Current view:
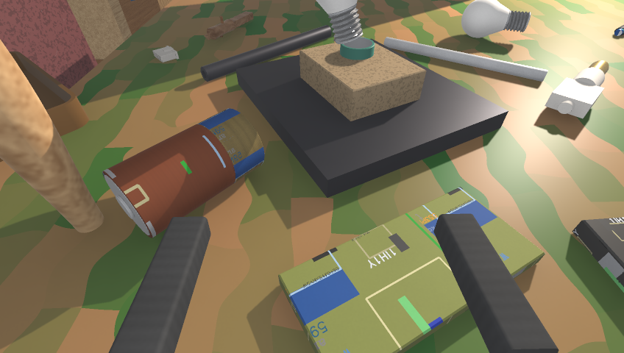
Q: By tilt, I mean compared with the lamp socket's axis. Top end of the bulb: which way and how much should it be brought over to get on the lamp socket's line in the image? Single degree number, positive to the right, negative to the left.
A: 18°

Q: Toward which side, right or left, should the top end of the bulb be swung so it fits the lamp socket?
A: right

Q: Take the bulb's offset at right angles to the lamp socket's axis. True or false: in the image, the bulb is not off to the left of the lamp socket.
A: False

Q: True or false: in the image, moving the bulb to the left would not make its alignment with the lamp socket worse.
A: False

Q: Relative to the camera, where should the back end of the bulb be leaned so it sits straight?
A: Toward the camera

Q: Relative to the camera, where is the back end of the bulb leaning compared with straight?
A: Away from the camera

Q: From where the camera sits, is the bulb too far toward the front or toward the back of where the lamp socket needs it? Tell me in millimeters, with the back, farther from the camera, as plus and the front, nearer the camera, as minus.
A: -13.5 mm

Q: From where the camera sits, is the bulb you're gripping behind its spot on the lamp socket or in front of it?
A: In front

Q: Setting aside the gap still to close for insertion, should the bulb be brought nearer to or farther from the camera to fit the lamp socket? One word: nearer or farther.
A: farther
